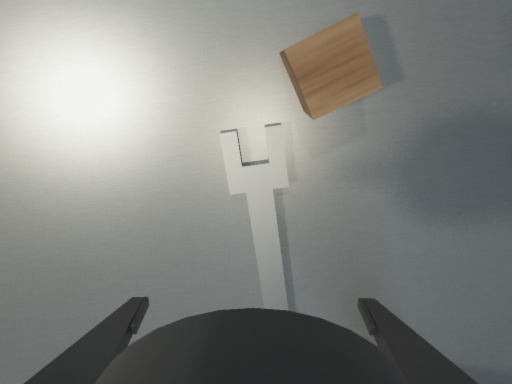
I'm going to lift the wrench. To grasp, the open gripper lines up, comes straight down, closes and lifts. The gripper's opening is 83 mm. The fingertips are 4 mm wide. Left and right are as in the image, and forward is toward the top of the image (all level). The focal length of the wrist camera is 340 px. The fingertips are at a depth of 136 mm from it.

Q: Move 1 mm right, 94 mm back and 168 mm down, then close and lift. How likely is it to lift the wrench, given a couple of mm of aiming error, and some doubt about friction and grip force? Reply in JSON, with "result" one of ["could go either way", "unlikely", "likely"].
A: {"result": "likely"}

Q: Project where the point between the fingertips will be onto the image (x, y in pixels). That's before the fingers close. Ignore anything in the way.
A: (256, 270)

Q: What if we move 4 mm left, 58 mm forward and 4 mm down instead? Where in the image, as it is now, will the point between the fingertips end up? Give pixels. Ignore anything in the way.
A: (241, 155)

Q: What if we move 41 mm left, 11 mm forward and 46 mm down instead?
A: (173, 226)

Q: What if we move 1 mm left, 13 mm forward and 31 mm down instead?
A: (250, 236)

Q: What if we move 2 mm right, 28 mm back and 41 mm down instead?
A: (256, 296)

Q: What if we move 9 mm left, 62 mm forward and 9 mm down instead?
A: (227, 142)

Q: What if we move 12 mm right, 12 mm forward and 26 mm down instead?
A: (279, 243)

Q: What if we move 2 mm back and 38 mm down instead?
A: (253, 256)

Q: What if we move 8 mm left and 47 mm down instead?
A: (239, 243)
